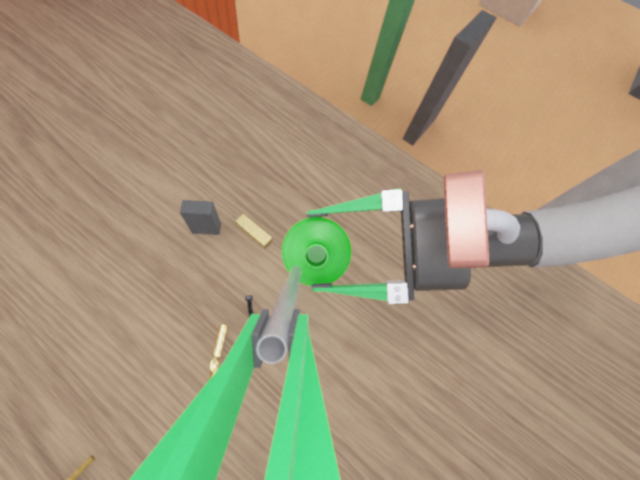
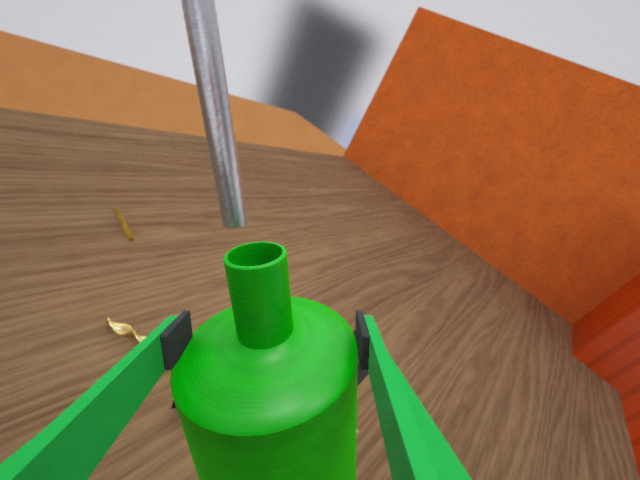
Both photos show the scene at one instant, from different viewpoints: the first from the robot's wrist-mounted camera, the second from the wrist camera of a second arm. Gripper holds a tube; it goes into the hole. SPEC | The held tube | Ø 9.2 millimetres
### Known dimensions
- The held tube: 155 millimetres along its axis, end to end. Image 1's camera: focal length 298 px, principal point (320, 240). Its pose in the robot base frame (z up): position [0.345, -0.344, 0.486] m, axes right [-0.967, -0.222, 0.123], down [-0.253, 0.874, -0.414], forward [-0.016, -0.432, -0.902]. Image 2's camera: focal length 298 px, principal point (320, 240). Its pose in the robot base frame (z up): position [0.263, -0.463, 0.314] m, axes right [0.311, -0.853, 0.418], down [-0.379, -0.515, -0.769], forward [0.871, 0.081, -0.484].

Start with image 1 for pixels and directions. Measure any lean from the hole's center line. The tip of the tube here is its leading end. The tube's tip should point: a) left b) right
b
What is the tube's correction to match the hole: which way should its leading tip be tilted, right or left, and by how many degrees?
Right, 2 degrees
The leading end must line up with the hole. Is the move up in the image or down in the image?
Up
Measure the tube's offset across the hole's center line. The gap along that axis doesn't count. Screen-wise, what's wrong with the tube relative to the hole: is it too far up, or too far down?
It's too far down on the screen.
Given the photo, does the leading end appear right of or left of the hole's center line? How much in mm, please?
Left, 16.5 mm
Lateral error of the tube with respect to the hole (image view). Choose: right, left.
Left
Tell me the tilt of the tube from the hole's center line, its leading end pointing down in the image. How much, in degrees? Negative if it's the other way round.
0
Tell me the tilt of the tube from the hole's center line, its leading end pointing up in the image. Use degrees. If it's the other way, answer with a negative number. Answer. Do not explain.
0
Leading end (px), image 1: (296, 270)
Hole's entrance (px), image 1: (316, 256)
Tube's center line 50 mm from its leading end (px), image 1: (292, 282)
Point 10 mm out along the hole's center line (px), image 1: (316, 257)
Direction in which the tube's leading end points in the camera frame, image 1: [-0.03, -0.05, 1.00]
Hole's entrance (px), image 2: (255, 253)
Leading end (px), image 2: (235, 223)
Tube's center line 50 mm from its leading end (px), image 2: (209, 71)
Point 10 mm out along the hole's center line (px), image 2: (251, 224)
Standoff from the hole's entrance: 4.7 mm
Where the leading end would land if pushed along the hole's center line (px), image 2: (237, 235)
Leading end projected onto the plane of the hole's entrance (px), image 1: (296, 269)
